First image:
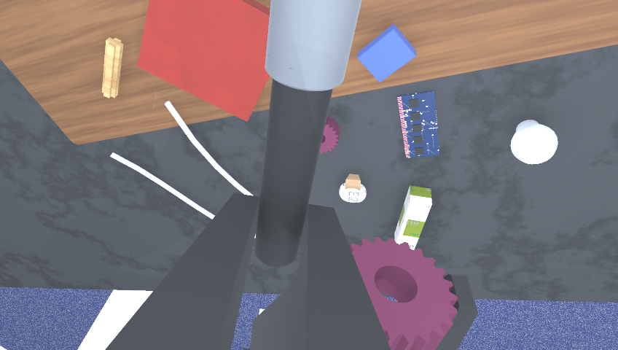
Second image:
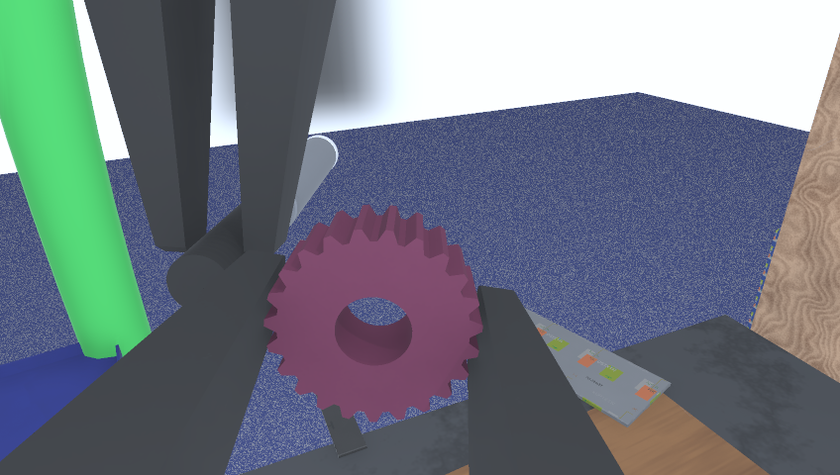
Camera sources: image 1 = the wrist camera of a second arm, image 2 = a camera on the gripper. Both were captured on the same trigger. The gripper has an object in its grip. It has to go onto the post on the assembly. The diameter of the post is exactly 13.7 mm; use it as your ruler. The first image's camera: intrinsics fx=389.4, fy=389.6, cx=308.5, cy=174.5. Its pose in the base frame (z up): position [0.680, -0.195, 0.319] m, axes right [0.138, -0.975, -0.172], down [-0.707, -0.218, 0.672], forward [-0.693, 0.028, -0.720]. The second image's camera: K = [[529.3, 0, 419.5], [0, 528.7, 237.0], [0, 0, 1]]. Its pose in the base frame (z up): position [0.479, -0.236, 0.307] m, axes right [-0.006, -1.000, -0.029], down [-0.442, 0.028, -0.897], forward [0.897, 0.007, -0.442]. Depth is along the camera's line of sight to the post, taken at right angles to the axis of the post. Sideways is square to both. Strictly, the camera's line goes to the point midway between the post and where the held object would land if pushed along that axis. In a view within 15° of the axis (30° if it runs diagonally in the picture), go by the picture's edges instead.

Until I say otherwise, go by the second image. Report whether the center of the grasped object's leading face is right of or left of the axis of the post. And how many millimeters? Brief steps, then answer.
Leading end at [379, 295], post at [198, 284]
Gap along the axis ≈ 4.9 mm
Pushed straight on, it lands at [380, 285]
Its miss has a component of 161.2 px right
Scale that way ≈ 4.68 px/mm
Offset = 161.2 / 4.68 = 34.4 mm
Final answer: Right, 34.4 mm
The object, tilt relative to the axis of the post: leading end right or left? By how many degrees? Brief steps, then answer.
Leading end at [379, 295]
10 mm back along its center line: [375, 318]
If it were straight, that would be at [375, 318]
The difference has a component of 0.0 px right
At about 5.17 px/mm, that's 0.0 / 5.17 = 0.0 mm
Its tail end leans asin(0.0 / 10) = 0° that way
Final answer: 0°
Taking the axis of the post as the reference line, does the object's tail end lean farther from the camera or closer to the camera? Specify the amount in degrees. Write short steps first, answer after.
Leading end at [379, 295]
10 mm back along its center line: [375, 318]
If it were straight, that would be at [375, 318]
The difference has a component of 0.0 px closer to the camera
At about 4.75 px/mm, that's 0.0 / 4.75 = 0.0 mm
Its tail end leans asin(0.0 / 10) = 0° that way
Final answer: 0°
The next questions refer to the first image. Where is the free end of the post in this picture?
[276, 249]
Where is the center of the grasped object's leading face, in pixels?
[396, 283]
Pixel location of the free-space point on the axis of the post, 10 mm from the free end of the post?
[273, 269]
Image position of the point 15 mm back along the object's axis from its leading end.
[383, 310]
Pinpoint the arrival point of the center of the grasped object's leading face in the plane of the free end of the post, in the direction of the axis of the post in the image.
[400, 273]
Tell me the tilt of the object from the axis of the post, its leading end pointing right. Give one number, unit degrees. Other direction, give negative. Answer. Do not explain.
0
